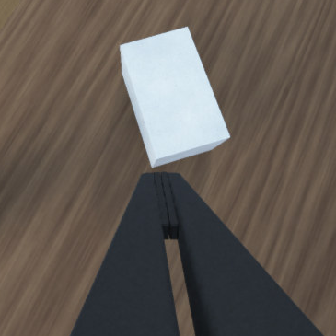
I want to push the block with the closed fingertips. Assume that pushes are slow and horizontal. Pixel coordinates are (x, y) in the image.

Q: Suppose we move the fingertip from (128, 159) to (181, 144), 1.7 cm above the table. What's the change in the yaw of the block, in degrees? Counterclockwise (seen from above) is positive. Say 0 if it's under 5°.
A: 28
